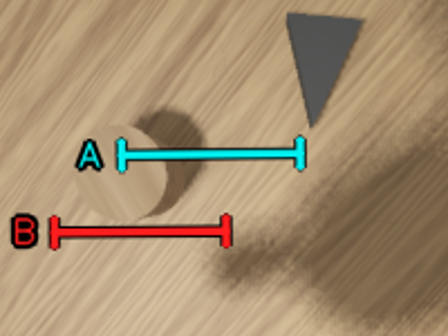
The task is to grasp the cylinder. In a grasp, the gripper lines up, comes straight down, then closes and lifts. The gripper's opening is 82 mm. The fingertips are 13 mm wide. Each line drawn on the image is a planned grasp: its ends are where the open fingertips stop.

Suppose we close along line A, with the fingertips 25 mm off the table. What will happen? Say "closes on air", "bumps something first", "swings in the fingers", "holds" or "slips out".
bumps something first
